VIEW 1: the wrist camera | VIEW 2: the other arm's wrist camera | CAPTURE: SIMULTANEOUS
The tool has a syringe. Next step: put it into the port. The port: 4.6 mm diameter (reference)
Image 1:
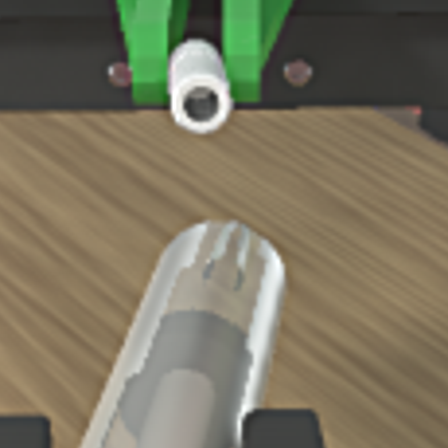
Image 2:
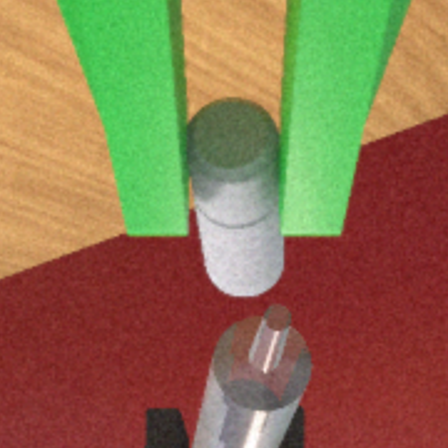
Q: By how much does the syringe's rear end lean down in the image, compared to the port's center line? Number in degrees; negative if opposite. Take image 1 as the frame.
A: 1
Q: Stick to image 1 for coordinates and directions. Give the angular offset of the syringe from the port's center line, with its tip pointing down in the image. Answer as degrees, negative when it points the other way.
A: -1
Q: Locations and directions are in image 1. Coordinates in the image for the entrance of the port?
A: (201, 104)
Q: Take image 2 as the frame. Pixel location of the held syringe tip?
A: (277, 317)
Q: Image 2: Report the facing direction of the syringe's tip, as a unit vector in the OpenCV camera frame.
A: [0.08, -0.23, -0.97]
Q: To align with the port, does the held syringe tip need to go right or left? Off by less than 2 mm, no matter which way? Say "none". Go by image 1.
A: left
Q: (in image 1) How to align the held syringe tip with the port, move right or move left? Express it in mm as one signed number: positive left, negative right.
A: 2.6
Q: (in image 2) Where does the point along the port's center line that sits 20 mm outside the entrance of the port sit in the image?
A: (253, 333)
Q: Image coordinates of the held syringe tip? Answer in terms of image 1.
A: (235, 236)
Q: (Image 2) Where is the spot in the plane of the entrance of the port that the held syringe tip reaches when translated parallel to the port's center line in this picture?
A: (270, 189)
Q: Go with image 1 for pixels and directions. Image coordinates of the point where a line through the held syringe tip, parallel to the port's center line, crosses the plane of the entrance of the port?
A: (221, 162)
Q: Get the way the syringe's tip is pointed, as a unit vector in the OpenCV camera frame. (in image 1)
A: [0.13, -0.33, 0.93]
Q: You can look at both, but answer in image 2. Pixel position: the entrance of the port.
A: (245, 261)
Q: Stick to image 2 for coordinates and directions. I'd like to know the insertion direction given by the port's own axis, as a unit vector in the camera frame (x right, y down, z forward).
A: [-0.05, -0.25, -0.97]
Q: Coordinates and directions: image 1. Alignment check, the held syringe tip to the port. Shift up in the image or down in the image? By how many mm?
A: up, 7.3 mm
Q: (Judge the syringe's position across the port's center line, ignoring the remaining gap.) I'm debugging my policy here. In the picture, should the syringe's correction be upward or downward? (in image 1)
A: Upward
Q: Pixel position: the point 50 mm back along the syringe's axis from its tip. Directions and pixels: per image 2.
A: (240, 427)
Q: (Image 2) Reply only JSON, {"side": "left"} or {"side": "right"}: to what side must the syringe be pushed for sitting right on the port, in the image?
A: {"side": "left"}
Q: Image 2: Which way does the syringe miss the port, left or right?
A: right
